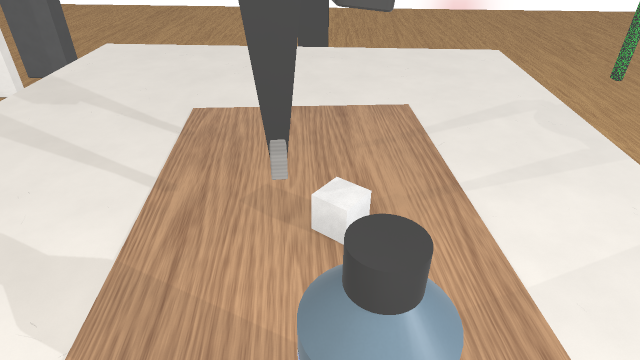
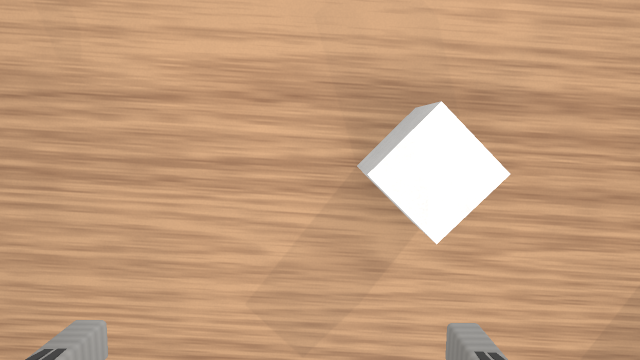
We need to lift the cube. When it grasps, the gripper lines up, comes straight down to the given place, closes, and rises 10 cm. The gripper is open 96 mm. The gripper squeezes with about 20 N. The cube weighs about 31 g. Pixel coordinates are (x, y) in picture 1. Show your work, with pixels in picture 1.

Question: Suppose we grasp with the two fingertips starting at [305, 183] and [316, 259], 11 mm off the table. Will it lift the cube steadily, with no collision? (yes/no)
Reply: Way in: clear.
The fingers overlap it by 22 mm from their tips.
They meet a corner or a slope.
That's too steep for friction to hold.
Answer: no
